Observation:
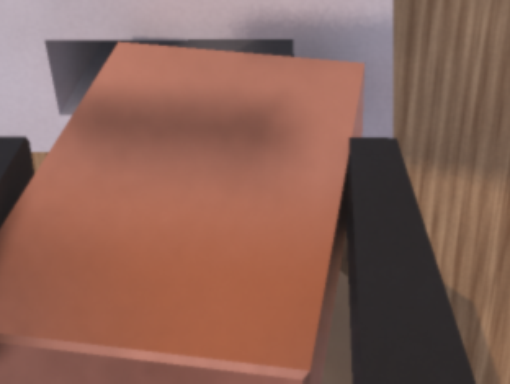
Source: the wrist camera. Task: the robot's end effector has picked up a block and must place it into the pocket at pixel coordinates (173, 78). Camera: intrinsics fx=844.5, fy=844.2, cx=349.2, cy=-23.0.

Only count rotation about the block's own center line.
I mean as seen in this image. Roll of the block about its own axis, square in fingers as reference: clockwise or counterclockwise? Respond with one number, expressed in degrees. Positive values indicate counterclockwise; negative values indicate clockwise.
0
